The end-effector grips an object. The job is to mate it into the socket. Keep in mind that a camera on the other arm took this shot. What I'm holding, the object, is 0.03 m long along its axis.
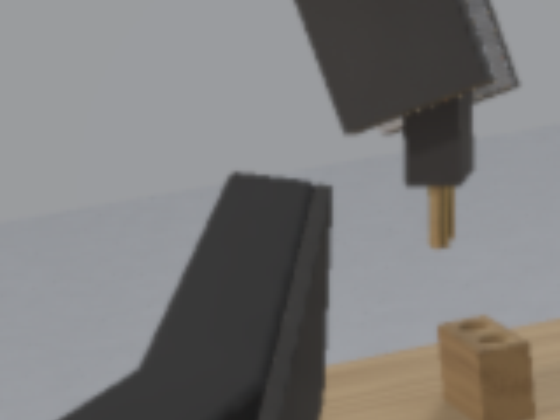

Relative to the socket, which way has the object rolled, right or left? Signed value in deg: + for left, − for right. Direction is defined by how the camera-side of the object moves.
+30

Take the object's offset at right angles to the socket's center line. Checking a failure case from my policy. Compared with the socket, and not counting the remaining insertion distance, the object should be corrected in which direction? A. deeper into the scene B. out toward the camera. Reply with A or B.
B

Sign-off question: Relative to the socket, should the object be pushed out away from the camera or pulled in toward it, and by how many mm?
In toward the camera, 15.0 mm

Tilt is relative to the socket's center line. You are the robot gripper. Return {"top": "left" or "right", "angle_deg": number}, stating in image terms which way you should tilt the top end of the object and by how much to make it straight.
{"top": "left", "angle_deg": 3}

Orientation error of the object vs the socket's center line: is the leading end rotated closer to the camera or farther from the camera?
closer

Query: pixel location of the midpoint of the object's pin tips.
(442, 243)

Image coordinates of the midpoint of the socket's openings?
(482, 331)

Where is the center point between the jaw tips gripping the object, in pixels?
(436, 109)

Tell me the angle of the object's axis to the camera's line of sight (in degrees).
79°

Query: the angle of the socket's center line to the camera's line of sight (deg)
72°

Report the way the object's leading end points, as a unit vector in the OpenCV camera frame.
[0.04, 0.99, 0.15]

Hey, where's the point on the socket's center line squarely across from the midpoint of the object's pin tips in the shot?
(476, 265)

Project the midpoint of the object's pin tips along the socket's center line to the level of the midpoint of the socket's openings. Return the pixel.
(448, 306)
